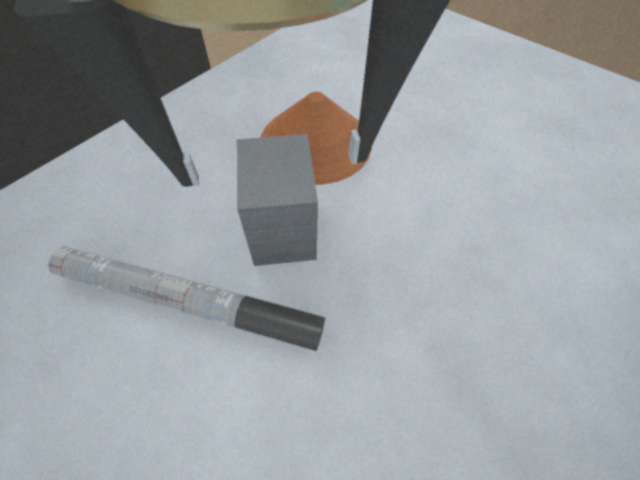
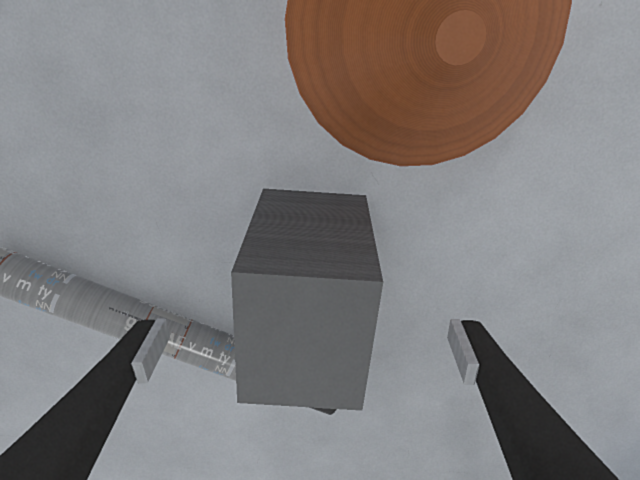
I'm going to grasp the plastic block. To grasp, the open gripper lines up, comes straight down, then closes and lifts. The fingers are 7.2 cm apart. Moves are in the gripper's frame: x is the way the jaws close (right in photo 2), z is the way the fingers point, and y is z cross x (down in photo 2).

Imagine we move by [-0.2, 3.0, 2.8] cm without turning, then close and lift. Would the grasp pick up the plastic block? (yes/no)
no
